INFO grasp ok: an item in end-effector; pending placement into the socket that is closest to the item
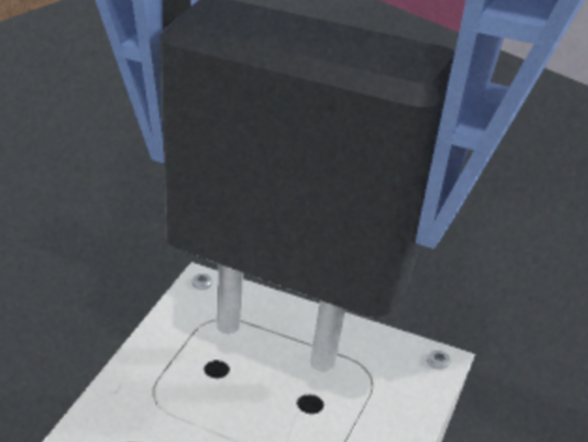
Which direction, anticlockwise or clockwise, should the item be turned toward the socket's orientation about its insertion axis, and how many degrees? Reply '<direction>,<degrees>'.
anticlockwise,3
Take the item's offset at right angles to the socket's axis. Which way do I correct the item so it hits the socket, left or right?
left
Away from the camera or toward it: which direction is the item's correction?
Toward the camera.
